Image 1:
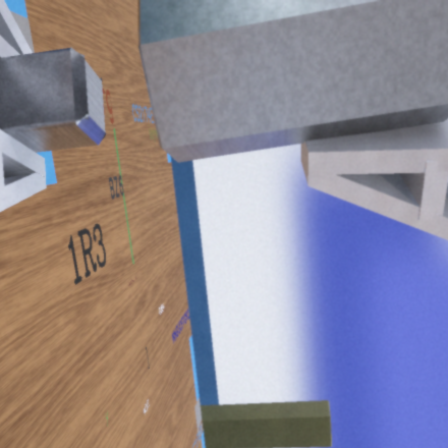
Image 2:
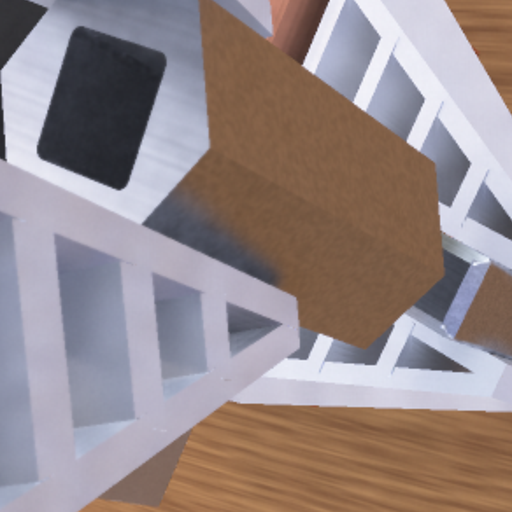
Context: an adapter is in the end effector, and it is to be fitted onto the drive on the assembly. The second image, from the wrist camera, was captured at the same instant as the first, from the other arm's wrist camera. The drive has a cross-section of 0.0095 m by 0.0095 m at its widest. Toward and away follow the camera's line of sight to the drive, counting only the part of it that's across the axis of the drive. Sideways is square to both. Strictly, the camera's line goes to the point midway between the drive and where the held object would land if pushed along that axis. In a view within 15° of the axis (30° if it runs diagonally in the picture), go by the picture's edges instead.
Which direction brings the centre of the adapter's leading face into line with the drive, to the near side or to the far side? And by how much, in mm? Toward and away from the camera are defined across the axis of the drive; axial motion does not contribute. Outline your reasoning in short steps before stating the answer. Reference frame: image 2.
Image 2: leading end at (358, 242), drive at (432, 279)
Image 1: leading end at (158, 75), drive at (95, 97)
Let g be the gap along the axis, d the offset away from image 2's camera, and s the offset downward in image 2
s ≈ -0.5 mm
In image 2 it looks 8.3 mm out along the axis: 0.55 g + 0.84 d = 8.3
In image 1 it looks 8.0 mm out along the axis: 0.96 g - 0.26 d - 0.08 s = 8.0
Solving: g = 9.3 mm, d = 3.8 mm
So: 3.8 mm to the near side
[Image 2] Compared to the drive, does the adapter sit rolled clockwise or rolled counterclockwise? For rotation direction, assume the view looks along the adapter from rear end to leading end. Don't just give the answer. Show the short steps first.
Across its leading end, its midline runs from (324, 332) to (392, 149)
Matched to the drive, that would run from (316, 327) to (401, 153)
So it's rolled about 7° counterclockwise
So: counterclockwise
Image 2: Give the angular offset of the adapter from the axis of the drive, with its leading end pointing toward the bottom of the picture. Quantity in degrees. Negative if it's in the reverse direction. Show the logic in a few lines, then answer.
Leading end at (358, 242)
30 mm back along its center line: (139, 128)
If it were straight, that would be at (130, 143)
The difference has a component of 17.6 px toward the top of the picture
At about 13.71 px/mm, that's 17.6 / 13.71 = 1.3 mm
Its rear end leans asin(1.3 / 30) = 2° that way, so its leading end points toward the bottom of the picture
So: 2
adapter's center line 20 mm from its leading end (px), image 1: (325, 45)
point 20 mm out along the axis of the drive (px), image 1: (249, 77)
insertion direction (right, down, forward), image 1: [-0.98, 0.05, 0.17]
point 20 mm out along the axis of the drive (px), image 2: (319, 231)
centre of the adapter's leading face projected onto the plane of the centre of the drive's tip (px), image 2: (407, 263)
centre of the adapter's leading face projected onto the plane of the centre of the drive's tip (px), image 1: (85, 84)
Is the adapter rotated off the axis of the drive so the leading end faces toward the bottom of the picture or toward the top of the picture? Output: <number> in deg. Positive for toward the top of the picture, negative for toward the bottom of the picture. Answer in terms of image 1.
-2
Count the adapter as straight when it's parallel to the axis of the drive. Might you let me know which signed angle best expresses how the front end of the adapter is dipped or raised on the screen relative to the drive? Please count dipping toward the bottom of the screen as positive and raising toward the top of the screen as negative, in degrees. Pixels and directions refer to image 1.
+2°
